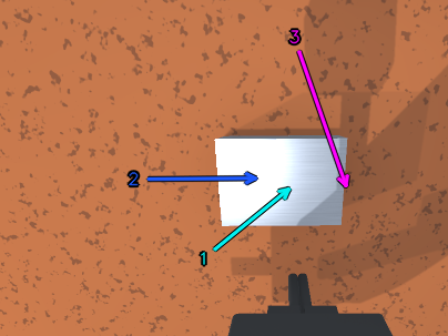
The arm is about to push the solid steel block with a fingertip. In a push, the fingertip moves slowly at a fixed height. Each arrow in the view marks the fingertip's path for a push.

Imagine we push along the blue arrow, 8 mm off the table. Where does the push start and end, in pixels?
From (148, 179) to (255, 178)

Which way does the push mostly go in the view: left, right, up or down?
right

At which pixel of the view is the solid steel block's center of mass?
(281, 179)

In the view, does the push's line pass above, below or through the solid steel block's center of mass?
Through it

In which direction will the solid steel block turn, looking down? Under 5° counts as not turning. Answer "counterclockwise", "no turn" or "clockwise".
no turn
